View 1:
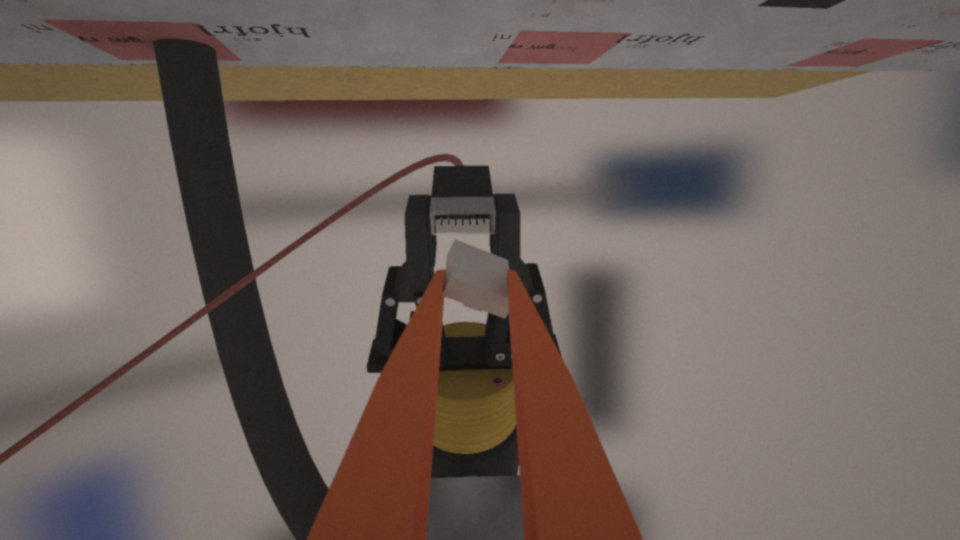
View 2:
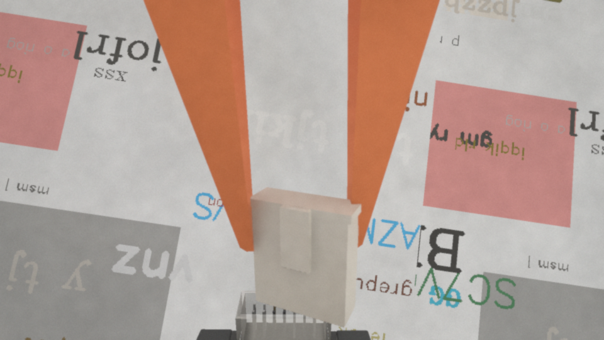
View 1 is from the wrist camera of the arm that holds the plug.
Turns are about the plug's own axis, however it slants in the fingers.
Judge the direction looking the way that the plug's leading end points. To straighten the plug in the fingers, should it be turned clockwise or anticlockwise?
anticlockwise

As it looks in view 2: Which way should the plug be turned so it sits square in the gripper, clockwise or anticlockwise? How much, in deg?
anticlockwise, 25 degrees
